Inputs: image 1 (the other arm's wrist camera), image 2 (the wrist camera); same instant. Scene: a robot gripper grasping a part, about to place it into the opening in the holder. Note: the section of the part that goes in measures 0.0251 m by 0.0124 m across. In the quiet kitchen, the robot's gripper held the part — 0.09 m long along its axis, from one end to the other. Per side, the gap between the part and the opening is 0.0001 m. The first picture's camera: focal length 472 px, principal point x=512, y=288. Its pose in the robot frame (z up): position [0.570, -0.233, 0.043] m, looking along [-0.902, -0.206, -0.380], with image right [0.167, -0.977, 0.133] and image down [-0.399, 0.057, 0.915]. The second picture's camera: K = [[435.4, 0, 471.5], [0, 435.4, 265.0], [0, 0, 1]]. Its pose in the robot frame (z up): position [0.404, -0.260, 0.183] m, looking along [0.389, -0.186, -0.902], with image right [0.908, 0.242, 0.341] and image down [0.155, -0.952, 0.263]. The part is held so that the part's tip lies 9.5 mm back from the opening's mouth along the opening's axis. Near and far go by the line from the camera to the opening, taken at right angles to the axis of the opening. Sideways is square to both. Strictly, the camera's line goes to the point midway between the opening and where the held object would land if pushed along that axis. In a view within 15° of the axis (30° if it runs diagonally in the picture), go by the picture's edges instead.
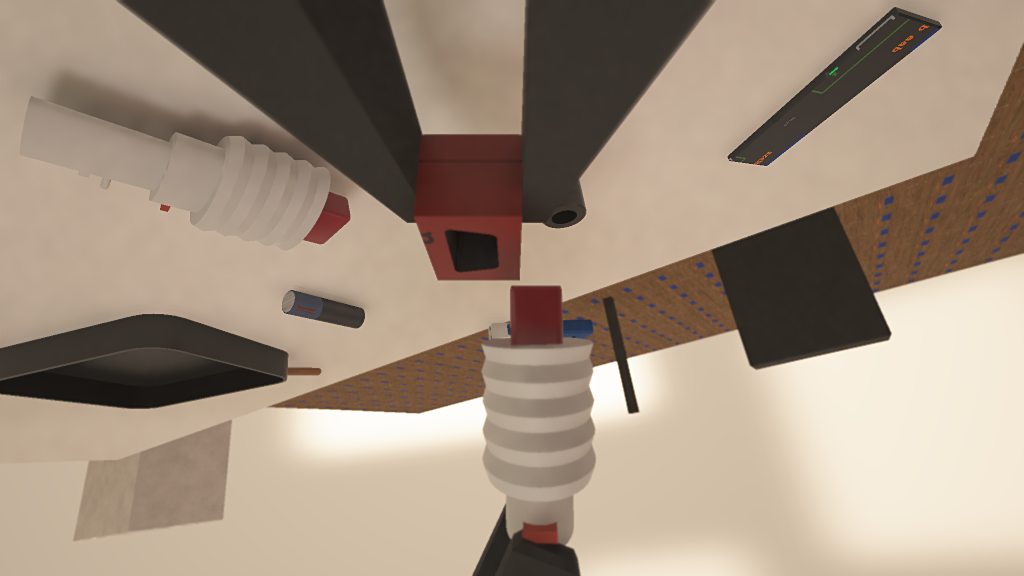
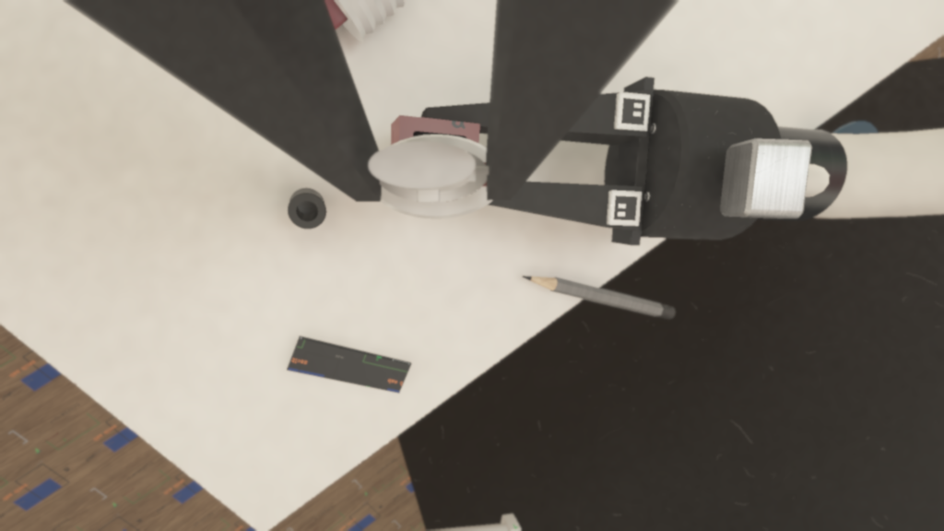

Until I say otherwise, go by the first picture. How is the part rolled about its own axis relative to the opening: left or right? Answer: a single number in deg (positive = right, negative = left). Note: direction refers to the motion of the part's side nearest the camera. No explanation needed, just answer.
-3

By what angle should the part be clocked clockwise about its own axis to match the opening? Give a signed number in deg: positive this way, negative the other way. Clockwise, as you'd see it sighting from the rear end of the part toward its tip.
3

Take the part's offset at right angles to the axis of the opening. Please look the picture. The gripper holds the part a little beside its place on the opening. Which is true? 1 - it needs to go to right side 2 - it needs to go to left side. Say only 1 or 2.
2

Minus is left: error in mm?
16.2 mm

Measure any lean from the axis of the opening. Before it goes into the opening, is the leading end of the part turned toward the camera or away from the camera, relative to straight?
toward

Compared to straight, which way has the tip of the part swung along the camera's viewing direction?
Toward the camera

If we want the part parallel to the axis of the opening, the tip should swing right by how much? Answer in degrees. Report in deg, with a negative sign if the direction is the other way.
1
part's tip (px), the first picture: x=536, y=287
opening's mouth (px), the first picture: x=474, y=252
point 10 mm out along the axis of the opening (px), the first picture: x=472, y=288
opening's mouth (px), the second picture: x=440, y=147
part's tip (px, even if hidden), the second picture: x=442, y=183
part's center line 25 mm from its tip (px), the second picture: x=439, y=179
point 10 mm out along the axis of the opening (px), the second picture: x=446, y=144
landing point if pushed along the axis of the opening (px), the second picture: x=437, y=183
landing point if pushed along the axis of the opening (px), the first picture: x=535, y=254

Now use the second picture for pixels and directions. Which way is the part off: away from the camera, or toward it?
toward

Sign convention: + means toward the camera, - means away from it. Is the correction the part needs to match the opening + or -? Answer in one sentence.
The correction is -.

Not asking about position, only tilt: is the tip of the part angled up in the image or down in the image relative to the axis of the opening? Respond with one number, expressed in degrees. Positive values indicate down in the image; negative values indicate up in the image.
6

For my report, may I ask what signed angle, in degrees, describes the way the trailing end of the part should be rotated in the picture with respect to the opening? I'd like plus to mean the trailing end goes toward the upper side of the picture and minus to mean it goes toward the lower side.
-6°
